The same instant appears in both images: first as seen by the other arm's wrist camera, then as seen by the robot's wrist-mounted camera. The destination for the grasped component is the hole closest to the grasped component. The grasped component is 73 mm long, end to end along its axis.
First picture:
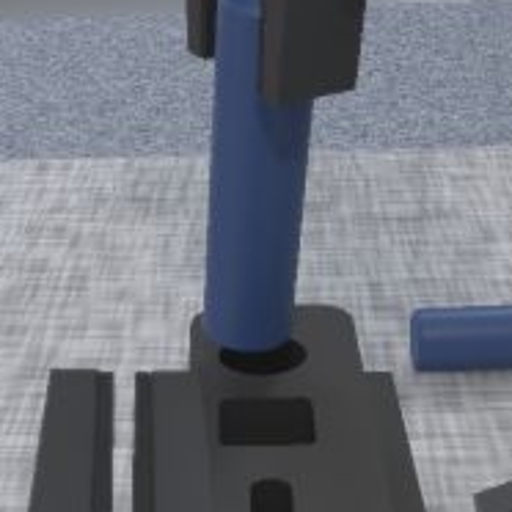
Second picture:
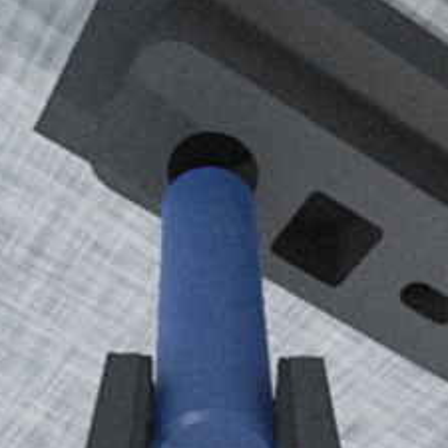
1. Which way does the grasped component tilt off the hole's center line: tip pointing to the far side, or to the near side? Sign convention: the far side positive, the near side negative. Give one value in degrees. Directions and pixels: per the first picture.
6
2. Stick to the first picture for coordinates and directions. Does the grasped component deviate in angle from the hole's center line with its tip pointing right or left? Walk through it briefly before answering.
Tip at (246, 331)
50 mm back along its center line: (262, 113)
If it were straight, that would be at (243, 103)
The difference has a component of 18.7 px right
At about 5.15 px/mm, that's 18.7 / 5.15 = 3.6 mm
Its back end leans asin(3.6 / 50) = 4° that way, so its tip points left
Final answer: Left
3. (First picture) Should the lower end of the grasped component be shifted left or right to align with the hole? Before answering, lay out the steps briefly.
Tip at (246, 331), hole at (262, 354)
Gap along the axis ≈ 6.8 mm
Pushed straight in, it lands at (247, 358)
Its miss has a component of 15.0 px left
Scale that way ≈ 4.57 px/mm
Offset = 15.0 / 4.57 = 3.3 mm
Final answer: Right
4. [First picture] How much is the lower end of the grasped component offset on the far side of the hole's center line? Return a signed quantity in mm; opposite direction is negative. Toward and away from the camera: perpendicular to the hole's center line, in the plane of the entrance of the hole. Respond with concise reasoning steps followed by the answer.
The first picture: tip at (246, 331), hole at (262, 354)
The second picture: tip at (208, 206), hole at (212, 173)
Let g be the gap along the axis, d the offset away from the first picture's camera, and s the offset to the right in the first picture
s ≈ -3.3 mm
In the first picture it looks 5.1 mm out along the axis: 0.89 g + 0.46 d = 5.1
In the second picture it looks 0.8 mm across the axis (right is positive): -0.94 d + 0.34 s = 0.8
Solving: g = 6.8 mm, d = -2.0 mm
Final answer: -2.0
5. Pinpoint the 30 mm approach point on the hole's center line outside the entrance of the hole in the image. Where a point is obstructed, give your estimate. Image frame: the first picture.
(261, 226)
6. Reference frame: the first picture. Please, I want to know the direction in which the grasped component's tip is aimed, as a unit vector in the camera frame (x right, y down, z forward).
[0.00, 0.80, 0.60]
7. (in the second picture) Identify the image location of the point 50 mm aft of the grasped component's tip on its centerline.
(212, 360)
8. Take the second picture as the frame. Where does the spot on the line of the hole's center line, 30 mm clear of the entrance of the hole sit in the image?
(194, 252)
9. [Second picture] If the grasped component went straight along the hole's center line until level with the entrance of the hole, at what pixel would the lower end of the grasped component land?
(212, 190)
